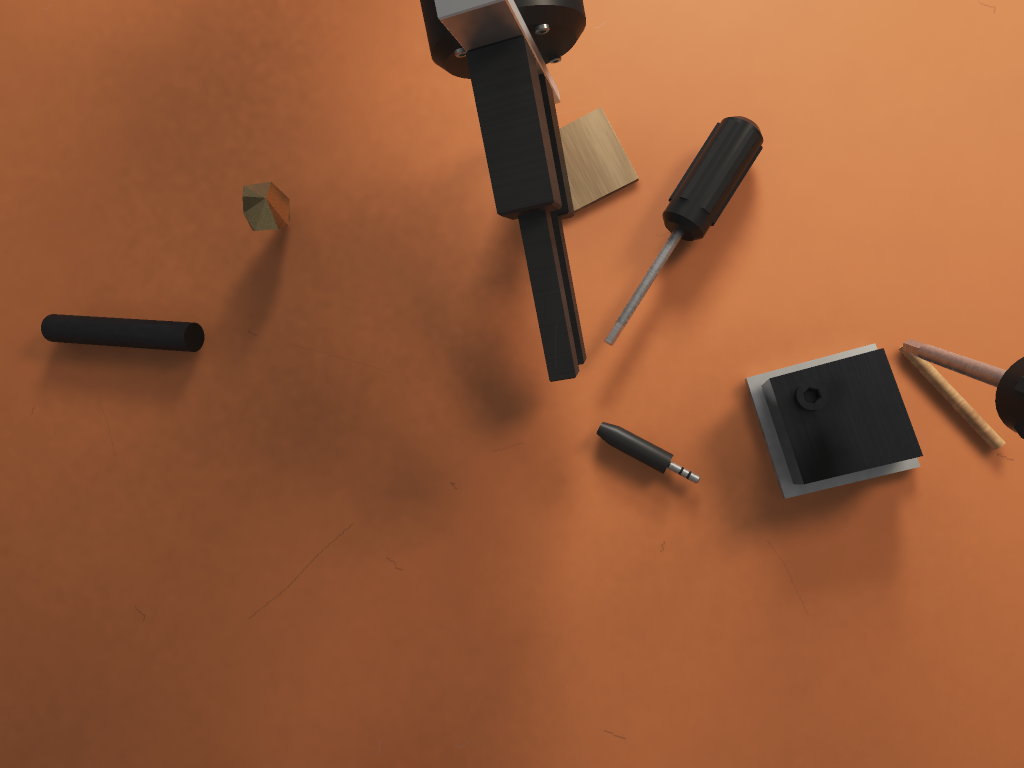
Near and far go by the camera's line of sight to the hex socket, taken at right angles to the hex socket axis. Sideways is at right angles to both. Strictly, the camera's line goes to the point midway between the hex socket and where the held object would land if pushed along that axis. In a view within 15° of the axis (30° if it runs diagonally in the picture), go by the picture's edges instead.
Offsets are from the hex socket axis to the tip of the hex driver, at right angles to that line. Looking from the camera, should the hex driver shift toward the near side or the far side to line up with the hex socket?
Near side
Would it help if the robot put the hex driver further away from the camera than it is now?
No
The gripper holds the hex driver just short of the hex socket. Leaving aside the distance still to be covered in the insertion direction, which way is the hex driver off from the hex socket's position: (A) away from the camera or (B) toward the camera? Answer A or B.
A
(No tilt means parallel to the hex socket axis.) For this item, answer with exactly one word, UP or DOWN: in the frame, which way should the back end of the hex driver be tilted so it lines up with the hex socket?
UP
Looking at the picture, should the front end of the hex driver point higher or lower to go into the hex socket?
lower
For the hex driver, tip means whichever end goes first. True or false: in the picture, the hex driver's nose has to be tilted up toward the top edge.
False
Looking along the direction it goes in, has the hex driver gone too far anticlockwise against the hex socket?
No
